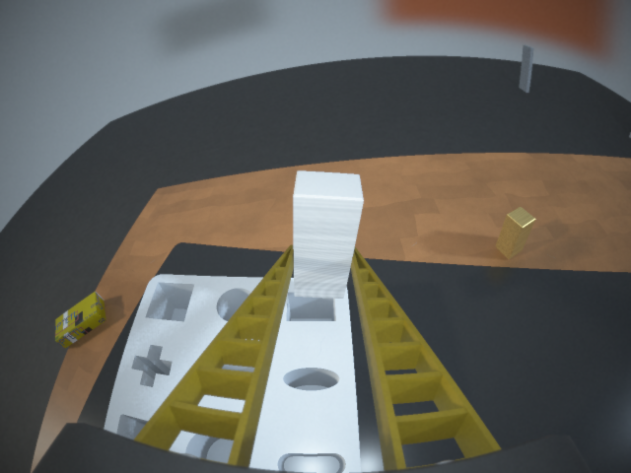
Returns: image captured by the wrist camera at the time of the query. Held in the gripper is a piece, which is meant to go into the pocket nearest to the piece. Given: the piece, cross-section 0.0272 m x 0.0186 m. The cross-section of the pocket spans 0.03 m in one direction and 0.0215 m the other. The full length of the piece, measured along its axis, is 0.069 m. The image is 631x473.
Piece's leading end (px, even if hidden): (319, 284)
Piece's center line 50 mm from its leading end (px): (325, 218)
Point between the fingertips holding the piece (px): (322, 252)
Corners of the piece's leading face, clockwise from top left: (297, 271), (341, 274), (342, 298), (295, 296)
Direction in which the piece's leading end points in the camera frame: [-0.05, 0.71, 0.70]
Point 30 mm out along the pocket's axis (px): (311, 276)
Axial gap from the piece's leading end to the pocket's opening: 19.7 mm
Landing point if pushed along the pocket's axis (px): (318, 303)
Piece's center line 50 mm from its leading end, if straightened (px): (321, 218)

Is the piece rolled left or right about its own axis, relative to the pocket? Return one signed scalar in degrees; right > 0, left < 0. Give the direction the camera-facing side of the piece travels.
-2

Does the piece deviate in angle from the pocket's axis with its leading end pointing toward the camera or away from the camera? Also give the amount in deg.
0°

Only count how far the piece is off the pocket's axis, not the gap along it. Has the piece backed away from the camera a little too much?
Yes

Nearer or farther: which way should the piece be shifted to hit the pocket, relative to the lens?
Nearer

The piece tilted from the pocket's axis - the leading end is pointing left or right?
Left

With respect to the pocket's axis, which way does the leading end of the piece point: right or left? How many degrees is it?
Left, 2°
